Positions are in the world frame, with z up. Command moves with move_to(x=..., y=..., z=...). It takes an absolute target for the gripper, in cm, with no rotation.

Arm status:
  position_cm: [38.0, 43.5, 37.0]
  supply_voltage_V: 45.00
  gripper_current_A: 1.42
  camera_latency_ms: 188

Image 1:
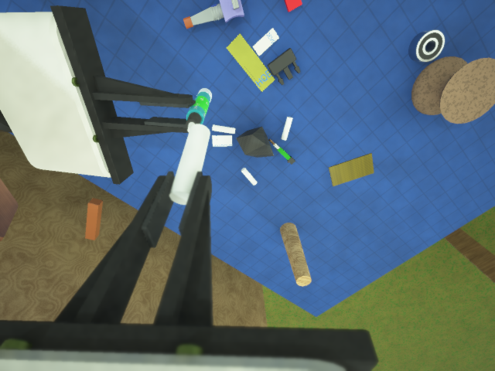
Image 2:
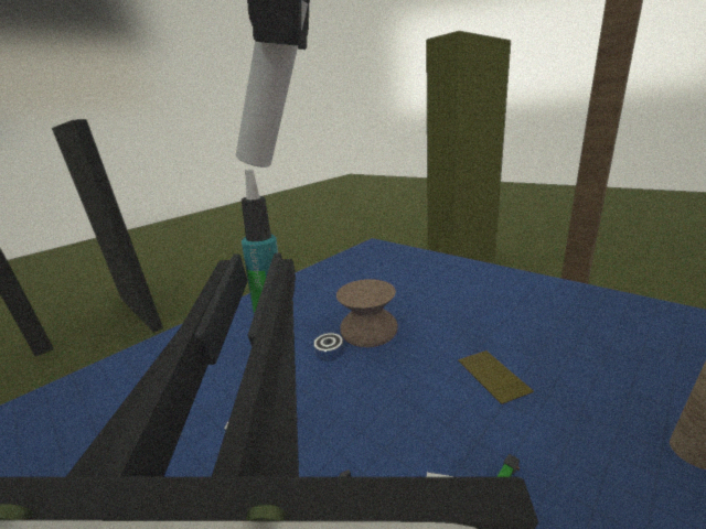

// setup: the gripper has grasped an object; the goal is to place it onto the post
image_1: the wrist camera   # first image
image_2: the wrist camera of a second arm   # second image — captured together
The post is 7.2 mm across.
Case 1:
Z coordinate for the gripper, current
37.0 cm

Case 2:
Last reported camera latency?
188 ms
